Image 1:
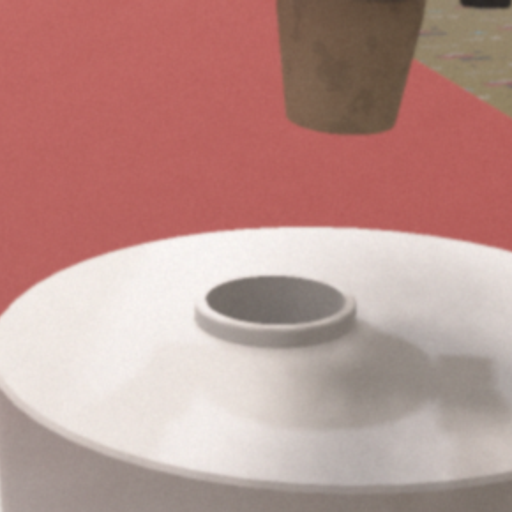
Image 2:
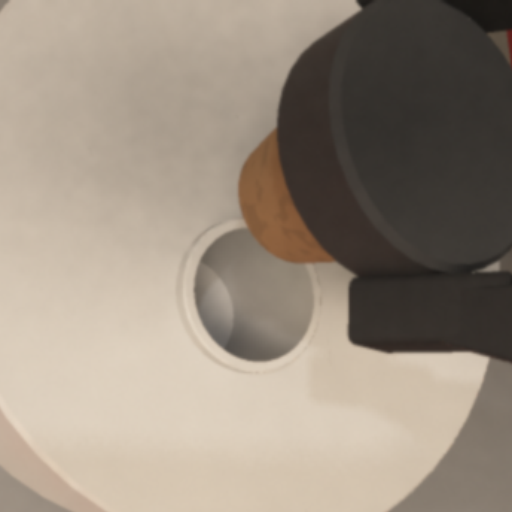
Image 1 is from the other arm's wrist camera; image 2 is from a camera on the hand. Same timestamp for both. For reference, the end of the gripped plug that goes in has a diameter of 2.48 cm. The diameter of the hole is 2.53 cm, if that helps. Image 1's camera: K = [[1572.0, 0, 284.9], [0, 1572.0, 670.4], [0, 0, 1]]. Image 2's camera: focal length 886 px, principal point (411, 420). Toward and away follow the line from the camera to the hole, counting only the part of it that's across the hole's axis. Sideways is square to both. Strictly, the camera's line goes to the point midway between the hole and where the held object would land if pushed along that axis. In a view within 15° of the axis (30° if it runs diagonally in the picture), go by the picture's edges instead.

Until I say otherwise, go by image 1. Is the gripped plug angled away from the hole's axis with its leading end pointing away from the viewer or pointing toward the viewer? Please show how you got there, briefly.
Leading end at (340, 118)
10 mm back along its center line: (345, 58)
If it were straight, that would be at (343, 57)
The difference has a component of 0.5 px toward the viewer
At about 1.32 px/mm, that's 0.5 / 1.32 = 0.4 mm
Its tail end leans asin(0.4 / 10) = 2° that way, so its leading end points away from the viewer
So: Away
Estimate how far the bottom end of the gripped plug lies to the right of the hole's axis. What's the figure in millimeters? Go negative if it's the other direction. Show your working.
Leading end at (340, 118), hole at (275, 299)
Gap along the axis ≈ 29.6 mm
Pushed straight in, it lands at (334, 283)
Its miss has a component of 58.3 px to the right
Scale that way ≈ 5.5 px/mm
Offset = 58.3 / 5.5 = 10.6 mm
So: 10.6
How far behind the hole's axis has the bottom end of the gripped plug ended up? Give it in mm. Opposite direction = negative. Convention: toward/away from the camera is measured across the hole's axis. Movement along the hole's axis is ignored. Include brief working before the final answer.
Image 1: leading end at (340, 118), hole at (275, 299)
Image 2: leading end at (293, 202), hole at (256, 295)
Let g be the gap along the axis, d the offset away from image 1's camera, and s the offset to the right in image 1
s ≈ 10.6 mm
In image 1 it looks 30.9 mm out along the axis: 0.94 g + 0.34 d - 0.01 s = 30.9
In image 2 it looks 9.1 mm out along the axis: 0.48 g - 0.85 d + 0.23 s = 9.1
Solving: g = 29.7 mm, d = 9.0 mm
So: 9.0
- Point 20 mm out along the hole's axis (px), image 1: (277, 187)
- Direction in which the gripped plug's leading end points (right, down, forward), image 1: [-0.07, 0.81, 0.58]
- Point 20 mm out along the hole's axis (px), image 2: (312, 281)
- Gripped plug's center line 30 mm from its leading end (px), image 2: (416, 147)
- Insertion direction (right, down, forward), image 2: [-0.61, 0.00, 0.79]
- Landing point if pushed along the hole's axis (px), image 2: (210, 233)
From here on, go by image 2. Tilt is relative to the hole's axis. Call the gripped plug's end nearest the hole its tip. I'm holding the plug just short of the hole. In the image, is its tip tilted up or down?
Down
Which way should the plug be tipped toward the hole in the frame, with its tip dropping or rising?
rising
